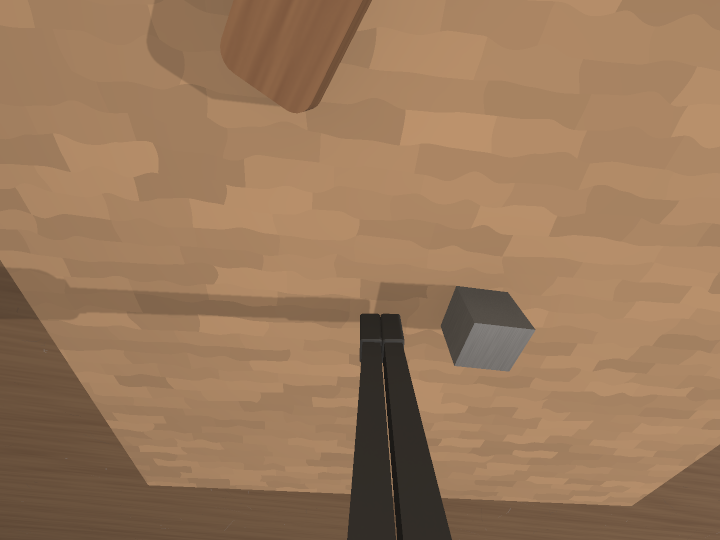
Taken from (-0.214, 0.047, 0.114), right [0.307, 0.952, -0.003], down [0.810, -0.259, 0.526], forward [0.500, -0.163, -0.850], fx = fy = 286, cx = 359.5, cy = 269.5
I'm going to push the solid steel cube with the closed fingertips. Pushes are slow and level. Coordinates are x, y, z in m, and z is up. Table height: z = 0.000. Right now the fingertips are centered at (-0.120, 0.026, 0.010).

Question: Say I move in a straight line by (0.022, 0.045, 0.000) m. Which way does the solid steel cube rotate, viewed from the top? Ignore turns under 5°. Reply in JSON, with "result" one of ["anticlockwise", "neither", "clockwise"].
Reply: {"result": "anticlockwise"}

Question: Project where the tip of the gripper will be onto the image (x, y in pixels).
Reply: (479, 336)

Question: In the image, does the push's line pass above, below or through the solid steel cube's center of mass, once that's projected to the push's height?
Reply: Below it

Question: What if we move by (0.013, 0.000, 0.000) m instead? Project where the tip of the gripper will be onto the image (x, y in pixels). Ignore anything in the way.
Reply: (386, 343)

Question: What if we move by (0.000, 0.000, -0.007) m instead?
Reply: (378, 315)
